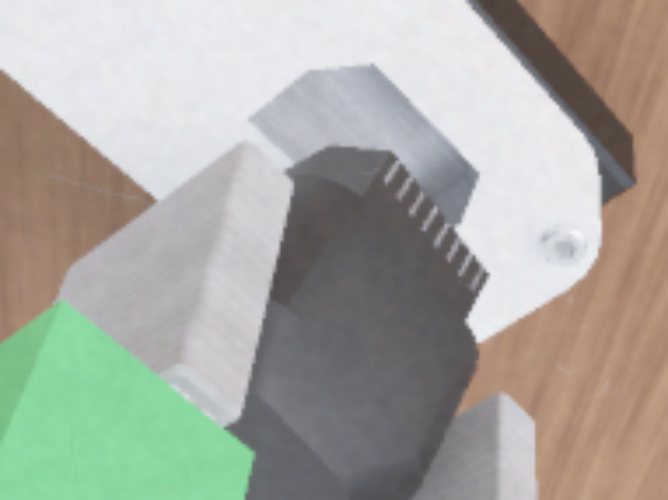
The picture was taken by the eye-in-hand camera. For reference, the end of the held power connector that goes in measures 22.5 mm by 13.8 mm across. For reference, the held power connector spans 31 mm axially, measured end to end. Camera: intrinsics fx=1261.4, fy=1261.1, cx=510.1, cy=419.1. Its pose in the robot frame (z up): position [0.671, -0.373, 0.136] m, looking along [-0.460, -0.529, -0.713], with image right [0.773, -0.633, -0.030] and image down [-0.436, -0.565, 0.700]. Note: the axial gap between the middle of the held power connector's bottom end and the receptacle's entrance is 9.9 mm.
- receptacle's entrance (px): (377, 158)
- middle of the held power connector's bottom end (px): (392, 237)
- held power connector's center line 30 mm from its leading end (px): (264, 447)
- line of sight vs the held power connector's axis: 43°
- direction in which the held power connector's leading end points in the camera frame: [0.30, -0.68, 0.67]
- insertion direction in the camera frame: [0.03, -0.70, 0.71]
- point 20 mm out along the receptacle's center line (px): (354, 277)
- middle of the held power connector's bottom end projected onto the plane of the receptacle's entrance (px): (401, 180)

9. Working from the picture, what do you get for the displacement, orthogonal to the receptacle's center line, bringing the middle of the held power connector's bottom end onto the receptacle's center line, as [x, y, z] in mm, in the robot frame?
[-0.2, 3.6, 0.0]

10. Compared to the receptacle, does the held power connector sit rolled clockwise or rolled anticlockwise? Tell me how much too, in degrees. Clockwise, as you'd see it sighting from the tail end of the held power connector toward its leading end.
clockwise, 3°

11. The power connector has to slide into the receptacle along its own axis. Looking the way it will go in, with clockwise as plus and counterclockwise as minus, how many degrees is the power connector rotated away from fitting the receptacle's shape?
+3°

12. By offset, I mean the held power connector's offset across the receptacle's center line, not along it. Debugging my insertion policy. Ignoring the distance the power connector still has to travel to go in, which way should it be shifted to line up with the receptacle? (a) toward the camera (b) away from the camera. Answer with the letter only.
a

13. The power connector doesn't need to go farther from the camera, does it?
No, it doesn't.

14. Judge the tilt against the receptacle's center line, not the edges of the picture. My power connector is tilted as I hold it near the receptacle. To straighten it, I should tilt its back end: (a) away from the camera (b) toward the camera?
b

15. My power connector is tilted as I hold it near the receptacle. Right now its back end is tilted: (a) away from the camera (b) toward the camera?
a

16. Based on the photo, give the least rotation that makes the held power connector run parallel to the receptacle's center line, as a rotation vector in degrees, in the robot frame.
[9, 13, 0]

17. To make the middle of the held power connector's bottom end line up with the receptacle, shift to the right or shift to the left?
left

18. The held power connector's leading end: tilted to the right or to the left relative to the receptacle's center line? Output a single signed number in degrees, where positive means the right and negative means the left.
15

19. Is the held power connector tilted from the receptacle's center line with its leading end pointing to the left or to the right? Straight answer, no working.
right
